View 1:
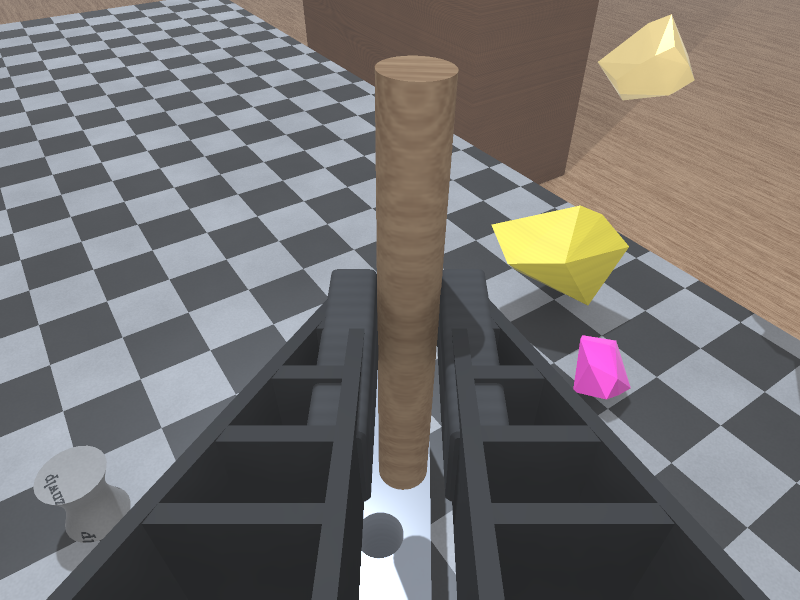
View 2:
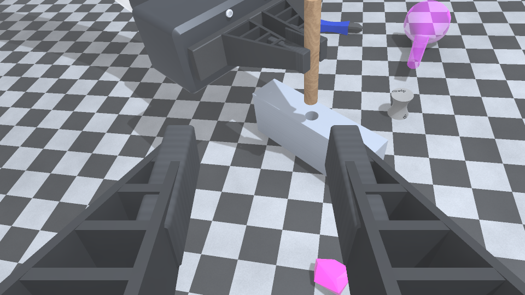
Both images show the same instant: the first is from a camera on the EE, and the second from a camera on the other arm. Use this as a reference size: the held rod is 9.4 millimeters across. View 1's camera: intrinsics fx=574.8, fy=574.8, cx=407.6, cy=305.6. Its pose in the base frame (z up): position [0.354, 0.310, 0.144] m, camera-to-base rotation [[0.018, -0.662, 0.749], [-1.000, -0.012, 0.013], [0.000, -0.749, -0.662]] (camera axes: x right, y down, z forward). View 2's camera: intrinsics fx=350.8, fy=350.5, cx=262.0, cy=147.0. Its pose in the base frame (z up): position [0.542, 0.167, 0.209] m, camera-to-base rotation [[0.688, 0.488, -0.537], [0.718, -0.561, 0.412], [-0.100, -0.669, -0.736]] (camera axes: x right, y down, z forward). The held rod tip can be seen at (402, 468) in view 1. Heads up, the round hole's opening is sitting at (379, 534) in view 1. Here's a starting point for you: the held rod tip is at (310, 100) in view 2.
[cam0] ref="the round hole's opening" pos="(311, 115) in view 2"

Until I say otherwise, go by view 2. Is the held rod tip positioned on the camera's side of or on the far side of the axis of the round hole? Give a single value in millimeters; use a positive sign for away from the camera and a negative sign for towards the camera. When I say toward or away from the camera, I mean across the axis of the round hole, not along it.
-6.0
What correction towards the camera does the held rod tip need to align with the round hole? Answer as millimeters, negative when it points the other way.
-6.0
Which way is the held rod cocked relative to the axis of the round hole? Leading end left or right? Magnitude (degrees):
Left, 1°
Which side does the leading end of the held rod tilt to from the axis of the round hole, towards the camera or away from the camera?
Away
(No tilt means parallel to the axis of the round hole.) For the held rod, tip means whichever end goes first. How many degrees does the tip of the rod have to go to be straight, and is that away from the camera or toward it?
3°, toward the camera
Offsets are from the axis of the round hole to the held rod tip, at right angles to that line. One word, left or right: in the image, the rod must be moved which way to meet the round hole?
right
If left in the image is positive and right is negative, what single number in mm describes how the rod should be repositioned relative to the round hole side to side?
-0.7 mm
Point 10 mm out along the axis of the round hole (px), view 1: (378, 510)
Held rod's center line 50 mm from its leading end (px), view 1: (410, 256)
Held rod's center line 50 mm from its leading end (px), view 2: (311, 38)
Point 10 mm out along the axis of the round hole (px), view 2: (311, 105)
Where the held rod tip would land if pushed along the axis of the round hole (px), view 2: (310, 121)
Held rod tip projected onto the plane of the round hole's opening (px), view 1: (403, 520)
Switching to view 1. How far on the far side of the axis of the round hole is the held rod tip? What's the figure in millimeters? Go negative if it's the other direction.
3.0
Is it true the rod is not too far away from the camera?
No
